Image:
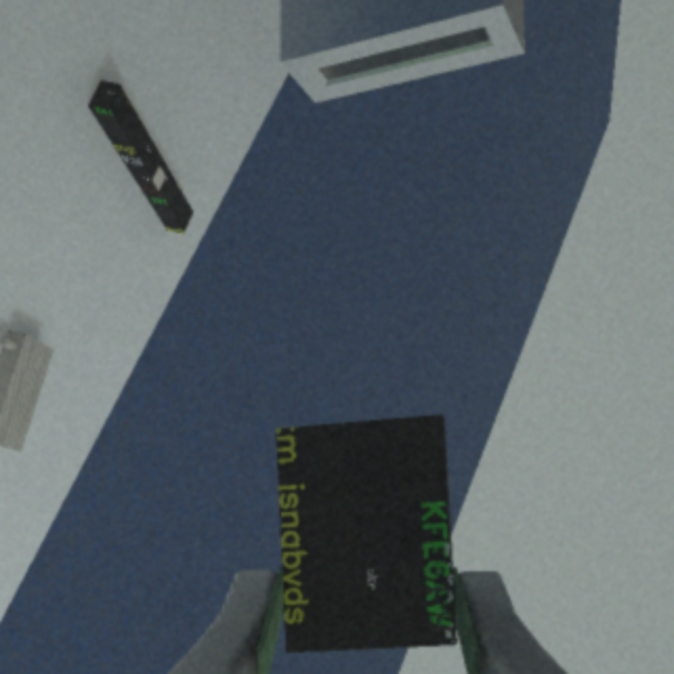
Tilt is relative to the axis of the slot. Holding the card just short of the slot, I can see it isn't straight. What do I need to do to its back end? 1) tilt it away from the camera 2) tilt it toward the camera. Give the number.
2
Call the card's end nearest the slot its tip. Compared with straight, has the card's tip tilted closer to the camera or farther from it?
Closer to the camera.
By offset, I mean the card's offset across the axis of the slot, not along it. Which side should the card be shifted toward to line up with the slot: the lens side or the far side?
the lens side
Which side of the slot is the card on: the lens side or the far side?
the far side
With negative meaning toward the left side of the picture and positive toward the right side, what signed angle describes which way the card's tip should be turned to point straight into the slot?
+3°
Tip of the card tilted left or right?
Left
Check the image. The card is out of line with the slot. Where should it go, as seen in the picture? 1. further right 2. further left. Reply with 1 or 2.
1
